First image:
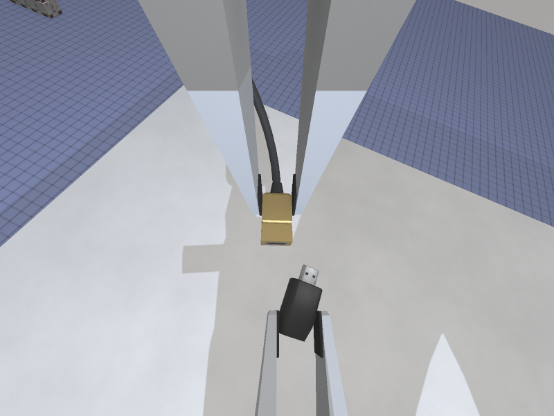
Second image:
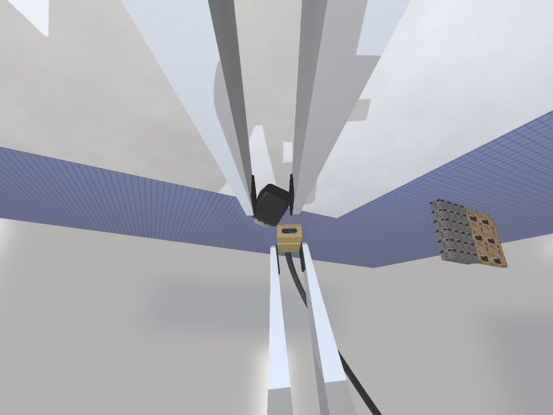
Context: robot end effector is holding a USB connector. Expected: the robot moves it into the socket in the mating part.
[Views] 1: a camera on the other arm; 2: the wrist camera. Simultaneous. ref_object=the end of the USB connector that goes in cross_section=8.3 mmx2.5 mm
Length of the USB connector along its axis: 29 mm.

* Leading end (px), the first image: (311, 267)
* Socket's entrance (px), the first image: (276, 243)
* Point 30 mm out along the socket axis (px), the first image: (275, 315)
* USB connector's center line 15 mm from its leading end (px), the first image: (300, 302)
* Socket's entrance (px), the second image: (289, 230)
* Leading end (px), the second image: (261, 223)
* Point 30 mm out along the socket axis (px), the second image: (292, 202)
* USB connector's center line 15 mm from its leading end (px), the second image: (269, 208)
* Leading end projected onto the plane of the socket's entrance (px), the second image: (262, 232)
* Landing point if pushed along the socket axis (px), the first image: (310, 244)
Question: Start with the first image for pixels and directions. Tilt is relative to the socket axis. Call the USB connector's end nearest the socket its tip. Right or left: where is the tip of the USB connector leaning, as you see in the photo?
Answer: right
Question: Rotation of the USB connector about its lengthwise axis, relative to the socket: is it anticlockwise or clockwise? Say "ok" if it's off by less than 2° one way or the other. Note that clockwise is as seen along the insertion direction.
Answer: Clockwise
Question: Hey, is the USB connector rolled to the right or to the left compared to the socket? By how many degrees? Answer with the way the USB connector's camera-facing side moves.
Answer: 21° right
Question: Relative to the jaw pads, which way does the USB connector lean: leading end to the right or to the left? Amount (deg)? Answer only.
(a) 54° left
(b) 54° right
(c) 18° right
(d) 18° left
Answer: c
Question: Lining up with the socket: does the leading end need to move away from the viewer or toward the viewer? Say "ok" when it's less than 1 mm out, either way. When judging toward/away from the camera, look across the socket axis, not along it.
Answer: Toward
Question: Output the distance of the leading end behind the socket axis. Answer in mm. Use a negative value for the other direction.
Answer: +1
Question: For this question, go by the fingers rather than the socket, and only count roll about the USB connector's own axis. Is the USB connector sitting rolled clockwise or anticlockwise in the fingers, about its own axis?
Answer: Clockwise
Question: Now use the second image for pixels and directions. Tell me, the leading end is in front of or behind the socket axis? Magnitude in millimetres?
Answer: 1 mm in front
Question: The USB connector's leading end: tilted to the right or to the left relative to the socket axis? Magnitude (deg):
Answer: 18° left
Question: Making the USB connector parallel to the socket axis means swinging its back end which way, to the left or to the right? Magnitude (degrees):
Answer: 18° left
